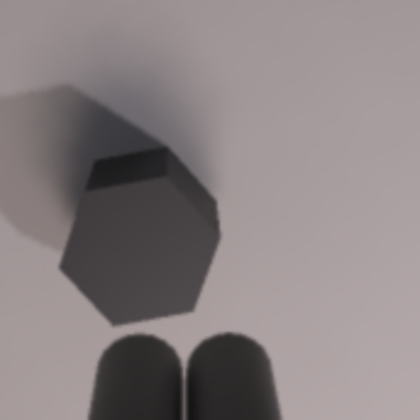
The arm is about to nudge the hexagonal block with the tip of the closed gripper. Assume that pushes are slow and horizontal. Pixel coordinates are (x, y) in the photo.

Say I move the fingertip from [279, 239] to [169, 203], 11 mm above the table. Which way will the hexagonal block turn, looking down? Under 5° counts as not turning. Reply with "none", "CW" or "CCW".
CCW

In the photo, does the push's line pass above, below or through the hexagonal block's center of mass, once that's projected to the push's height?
Above it

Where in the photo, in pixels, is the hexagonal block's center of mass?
[141, 232]
